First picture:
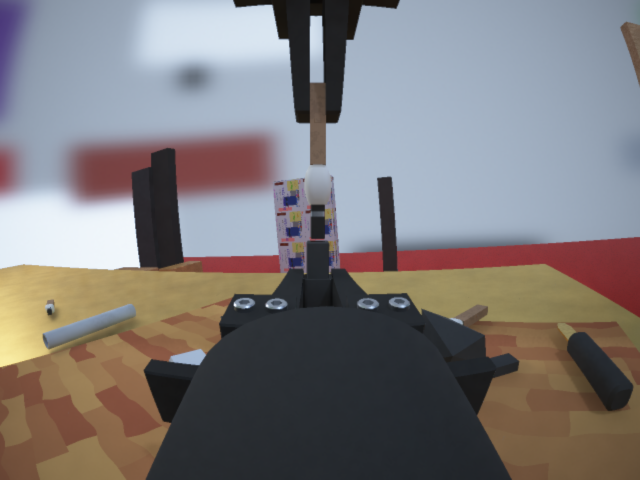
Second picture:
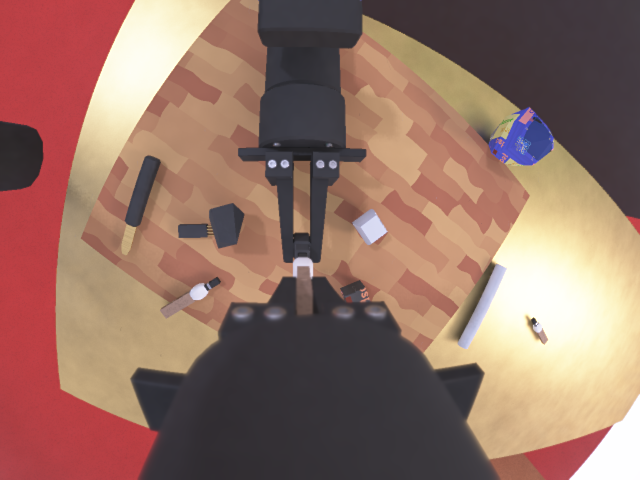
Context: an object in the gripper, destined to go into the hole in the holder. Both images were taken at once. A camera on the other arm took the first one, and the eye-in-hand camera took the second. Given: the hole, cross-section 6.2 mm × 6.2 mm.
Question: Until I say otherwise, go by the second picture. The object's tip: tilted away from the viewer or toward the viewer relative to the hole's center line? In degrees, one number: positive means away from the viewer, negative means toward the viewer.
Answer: 0

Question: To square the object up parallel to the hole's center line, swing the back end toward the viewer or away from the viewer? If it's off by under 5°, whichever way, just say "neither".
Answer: neither
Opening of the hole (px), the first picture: (317, 241)
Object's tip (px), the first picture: (317, 238)
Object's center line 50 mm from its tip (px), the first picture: (317, 123)
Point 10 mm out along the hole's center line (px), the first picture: (317, 217)
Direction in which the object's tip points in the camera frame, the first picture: [0.00, 1.00, 0.07]
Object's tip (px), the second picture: (302, 257)
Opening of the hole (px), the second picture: (302, 257)
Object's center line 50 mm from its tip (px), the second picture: (303, 289)
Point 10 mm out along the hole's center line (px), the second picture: (302, 262)
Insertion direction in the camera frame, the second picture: [-0.04, -0.23, 0.97]
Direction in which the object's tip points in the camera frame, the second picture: [-0.04, -0.23, 0.97]
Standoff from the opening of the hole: 1.2 mm
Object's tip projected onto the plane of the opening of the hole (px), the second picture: (302, 257)
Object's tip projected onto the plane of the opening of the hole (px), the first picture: (317, 241)

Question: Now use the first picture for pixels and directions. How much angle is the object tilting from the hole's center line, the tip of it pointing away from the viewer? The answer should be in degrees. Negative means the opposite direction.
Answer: 0
